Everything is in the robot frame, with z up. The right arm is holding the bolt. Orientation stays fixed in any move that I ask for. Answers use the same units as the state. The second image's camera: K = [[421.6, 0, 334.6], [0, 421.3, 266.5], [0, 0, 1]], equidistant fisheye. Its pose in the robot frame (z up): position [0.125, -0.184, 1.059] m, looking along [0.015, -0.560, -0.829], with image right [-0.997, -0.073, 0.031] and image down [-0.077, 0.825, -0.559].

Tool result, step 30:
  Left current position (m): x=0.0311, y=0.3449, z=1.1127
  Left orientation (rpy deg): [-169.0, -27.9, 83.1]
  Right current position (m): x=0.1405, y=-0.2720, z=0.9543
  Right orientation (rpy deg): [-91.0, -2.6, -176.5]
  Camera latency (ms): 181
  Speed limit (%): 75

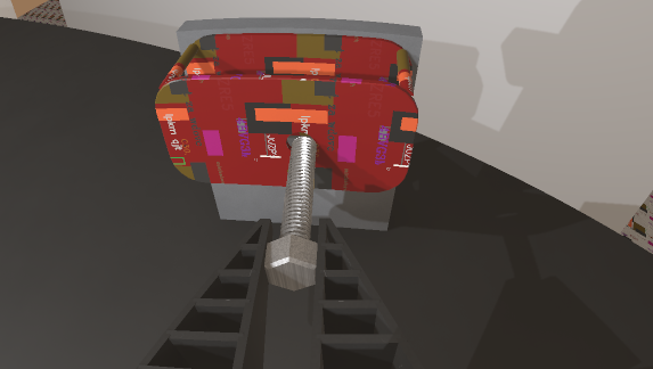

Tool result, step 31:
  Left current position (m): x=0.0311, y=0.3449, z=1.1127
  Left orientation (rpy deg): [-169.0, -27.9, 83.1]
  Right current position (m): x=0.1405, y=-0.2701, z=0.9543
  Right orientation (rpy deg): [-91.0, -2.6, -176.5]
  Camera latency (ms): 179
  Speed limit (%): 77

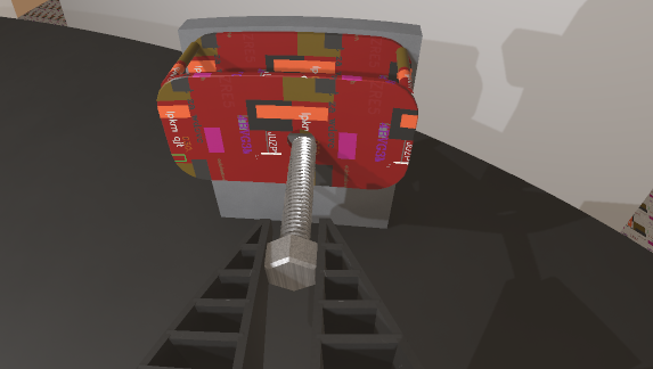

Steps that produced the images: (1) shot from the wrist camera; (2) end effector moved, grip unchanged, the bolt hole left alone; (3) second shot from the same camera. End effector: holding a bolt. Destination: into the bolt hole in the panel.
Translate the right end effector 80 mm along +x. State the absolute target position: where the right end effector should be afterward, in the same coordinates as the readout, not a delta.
x=0.2205, y=-0.2701, z=0.9543
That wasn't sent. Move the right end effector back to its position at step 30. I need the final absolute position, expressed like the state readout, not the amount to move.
x=0.1405, y=-0.2720, z=0.9543
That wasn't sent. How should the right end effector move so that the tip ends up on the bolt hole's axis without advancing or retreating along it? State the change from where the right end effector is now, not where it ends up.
x=0.0015, y=0.0000, z=0.0004
